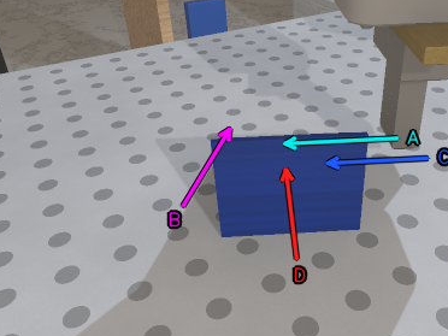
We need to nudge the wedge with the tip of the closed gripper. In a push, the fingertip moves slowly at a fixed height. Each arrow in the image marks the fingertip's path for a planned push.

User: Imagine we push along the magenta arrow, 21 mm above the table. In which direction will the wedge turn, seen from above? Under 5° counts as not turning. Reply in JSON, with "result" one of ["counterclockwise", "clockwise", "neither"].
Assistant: {"result": "clockwise"}
